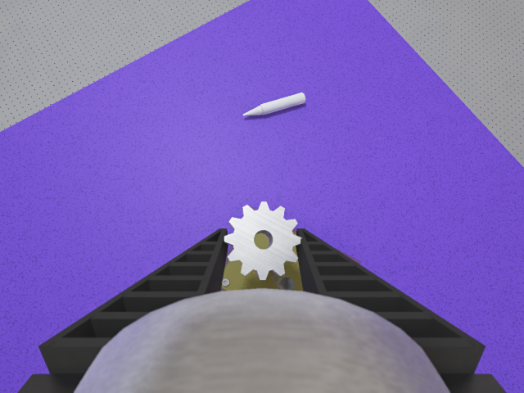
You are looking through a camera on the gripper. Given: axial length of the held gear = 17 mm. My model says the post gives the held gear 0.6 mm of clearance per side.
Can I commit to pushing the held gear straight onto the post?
Not yet. Tilt the held gear's back end 2° left, pivoting on its leading end. Shift the held gear 13 mm right and 21 mm down in the image. Then slide it straight on.
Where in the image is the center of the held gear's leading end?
(260, 241)
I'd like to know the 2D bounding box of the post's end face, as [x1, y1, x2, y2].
[279, 277, 294, 292]
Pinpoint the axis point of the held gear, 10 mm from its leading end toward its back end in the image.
(262, 240)
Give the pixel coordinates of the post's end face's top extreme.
(286, 277)
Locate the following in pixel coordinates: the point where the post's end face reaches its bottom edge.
(287, 292)
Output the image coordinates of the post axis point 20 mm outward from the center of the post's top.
(292, 289)
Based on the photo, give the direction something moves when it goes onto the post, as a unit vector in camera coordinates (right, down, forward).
[-0.03, 0.22, 0.97]
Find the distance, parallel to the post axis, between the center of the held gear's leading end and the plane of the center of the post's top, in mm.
Hard to tell when looking along the axis: about 0 to 14 mm. A look from the side would help.
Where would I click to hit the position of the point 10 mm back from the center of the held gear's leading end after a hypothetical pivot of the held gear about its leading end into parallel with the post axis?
(261, 240)
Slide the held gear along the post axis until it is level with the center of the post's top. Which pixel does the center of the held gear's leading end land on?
(260, 242)
